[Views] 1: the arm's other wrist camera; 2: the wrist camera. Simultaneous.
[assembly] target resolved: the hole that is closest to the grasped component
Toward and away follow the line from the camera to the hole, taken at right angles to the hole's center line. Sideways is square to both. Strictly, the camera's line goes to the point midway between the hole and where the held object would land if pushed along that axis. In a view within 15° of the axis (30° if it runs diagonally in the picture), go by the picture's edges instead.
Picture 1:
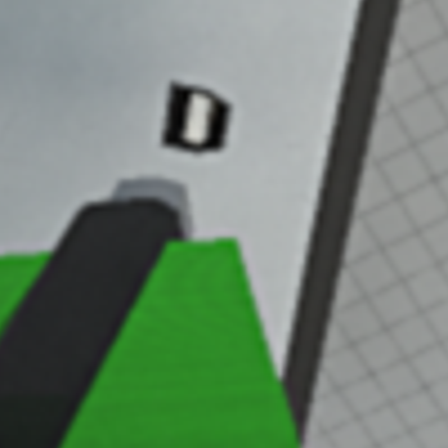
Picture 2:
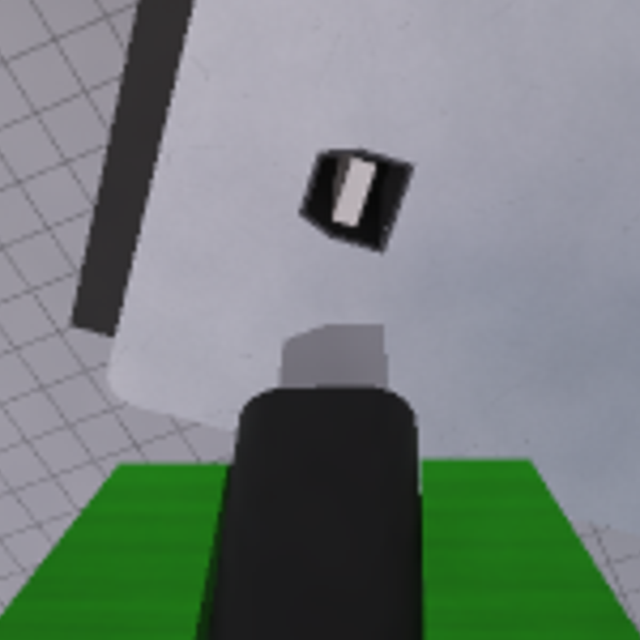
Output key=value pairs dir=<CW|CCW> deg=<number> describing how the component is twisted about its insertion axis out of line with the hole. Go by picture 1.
dir=CCW deg=19

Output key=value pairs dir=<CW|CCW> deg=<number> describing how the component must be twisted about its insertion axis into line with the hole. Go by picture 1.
dir=CW deg=19
